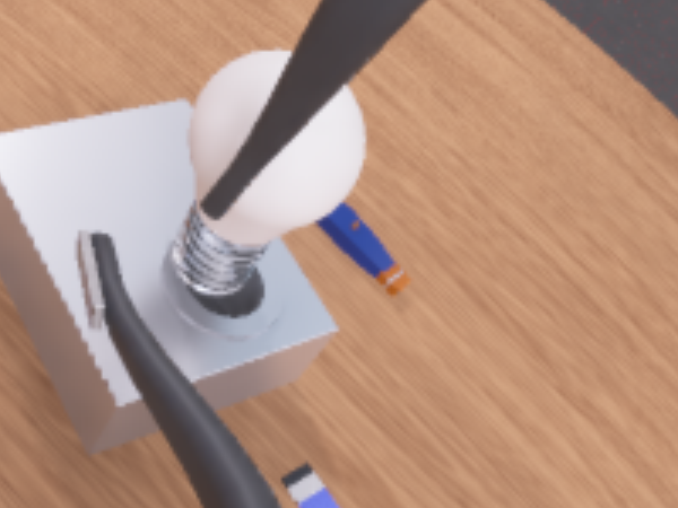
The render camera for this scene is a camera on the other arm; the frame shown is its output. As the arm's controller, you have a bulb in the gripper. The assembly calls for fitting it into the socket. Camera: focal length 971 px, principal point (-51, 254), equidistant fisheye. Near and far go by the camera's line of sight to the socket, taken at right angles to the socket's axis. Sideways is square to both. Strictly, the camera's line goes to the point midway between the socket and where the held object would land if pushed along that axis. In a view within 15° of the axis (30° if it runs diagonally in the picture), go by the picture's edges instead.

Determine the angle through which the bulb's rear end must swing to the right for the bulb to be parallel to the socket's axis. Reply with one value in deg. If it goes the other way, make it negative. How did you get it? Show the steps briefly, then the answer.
Lower end at (208, 262)
30 mm back along its center line: (243, 200)
If it were straight, that would be at (243, 200)
The difference has a component of 0.0 px to the left
At about 3.55 px/mm, that's 0.0 / 3.55 = 0.0 mm
Its rear end leans asin(0.0 / 30) = 0° that way
So: 0
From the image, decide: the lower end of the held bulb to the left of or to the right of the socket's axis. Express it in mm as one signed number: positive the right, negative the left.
-7.1
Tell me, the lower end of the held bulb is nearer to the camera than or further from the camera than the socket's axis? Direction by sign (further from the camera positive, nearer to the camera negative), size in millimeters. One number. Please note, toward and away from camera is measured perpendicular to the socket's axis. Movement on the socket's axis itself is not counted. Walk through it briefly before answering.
Lower end at (208, 262), socket at (224, 280)
Gap along the axis ≈ 2.2 mm
Pushed straight in, it lands at (206, 266)
Its miss has a component of 2.3 px further from the camera
Scale that way ≈ 2.45 px/mm
Offset = 2.3 / 2.45 = 0.9 mm
So: 0.9
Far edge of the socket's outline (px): (240, 253)
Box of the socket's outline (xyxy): [184, 245, 264, 317]
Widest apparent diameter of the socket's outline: 86 px
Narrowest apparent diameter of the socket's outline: 65 px
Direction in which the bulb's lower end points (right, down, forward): [-0.13, 0.59, 0.80]
